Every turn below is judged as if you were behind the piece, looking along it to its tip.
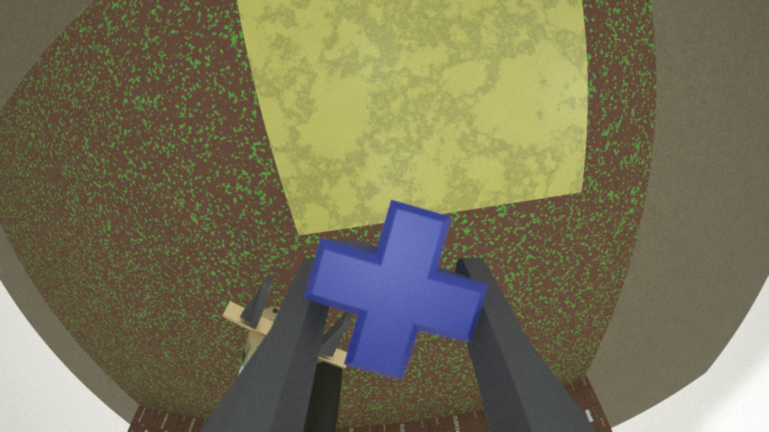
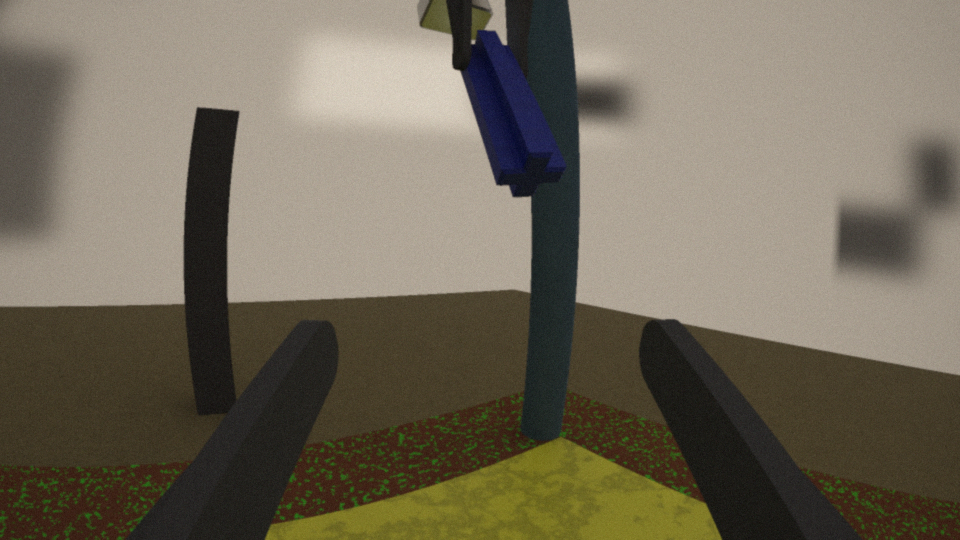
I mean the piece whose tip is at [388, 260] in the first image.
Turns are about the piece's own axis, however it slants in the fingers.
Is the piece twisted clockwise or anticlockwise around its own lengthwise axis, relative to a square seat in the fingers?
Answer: Clockwise
